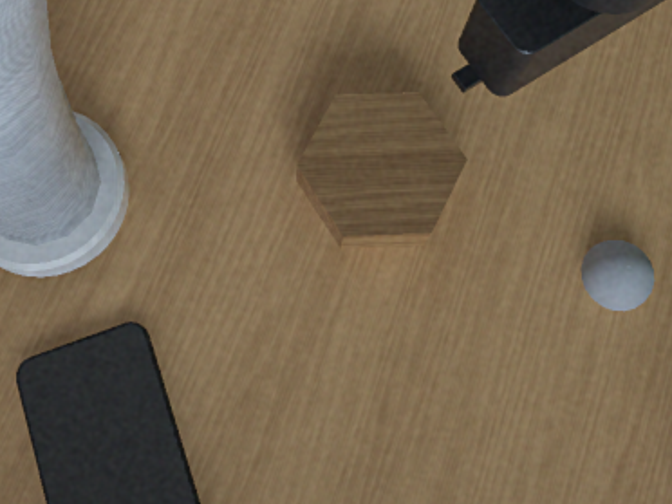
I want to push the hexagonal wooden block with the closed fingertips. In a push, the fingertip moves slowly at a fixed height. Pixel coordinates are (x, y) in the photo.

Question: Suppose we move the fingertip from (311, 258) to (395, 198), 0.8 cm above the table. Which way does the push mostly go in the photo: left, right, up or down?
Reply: right

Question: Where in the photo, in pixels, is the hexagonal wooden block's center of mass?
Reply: (379, 170)

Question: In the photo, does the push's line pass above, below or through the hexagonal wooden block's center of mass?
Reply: Below it

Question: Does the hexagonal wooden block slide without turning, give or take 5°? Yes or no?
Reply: No
